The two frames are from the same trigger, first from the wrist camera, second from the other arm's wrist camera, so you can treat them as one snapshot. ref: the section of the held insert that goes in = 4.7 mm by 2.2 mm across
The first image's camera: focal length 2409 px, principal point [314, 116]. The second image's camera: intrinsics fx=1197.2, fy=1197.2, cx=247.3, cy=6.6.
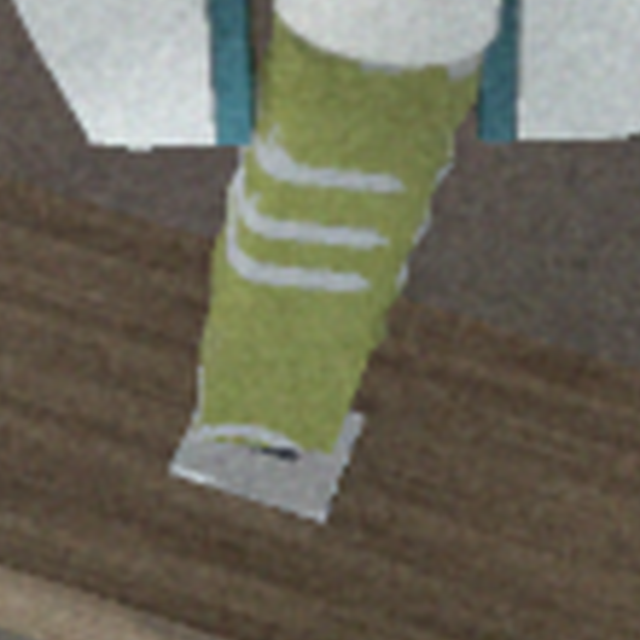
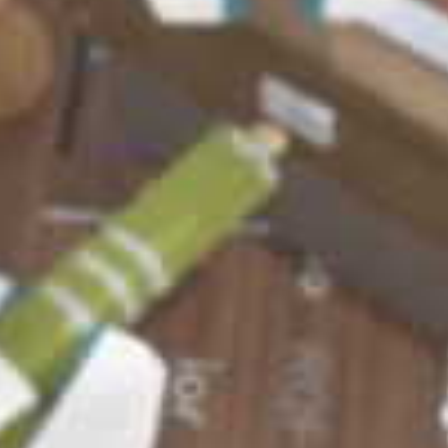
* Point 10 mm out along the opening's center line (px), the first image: [276, 354]
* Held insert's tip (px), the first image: [255, 431]
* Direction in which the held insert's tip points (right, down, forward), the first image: [-0.16, 0.55, 0.82]
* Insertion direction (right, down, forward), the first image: [-0.06, 0.68, 0.73]
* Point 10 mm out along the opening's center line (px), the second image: [256, 165]
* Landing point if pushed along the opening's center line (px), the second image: [295, 104]
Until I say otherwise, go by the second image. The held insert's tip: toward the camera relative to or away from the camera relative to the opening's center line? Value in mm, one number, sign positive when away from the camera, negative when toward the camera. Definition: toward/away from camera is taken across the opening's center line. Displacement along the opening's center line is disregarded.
-3.3
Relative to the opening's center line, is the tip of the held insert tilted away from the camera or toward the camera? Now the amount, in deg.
Away, 4°
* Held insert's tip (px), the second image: [275, 131]
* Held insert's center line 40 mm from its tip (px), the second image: [66, 318]
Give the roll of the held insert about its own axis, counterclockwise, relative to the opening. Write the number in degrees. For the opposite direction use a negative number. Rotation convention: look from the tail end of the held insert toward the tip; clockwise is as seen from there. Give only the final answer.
18
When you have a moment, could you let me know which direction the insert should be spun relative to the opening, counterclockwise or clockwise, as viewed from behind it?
Clockwise
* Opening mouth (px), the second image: [294, 115]
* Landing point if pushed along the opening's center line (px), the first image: [252, 475]
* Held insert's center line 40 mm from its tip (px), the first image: [354, 113]
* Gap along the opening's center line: 5.4 mm
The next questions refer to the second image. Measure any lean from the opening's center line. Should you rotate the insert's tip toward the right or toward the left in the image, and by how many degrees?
Toward the left, 10°
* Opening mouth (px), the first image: [269, 439]
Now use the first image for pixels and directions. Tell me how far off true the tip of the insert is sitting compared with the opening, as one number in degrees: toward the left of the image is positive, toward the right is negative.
6°
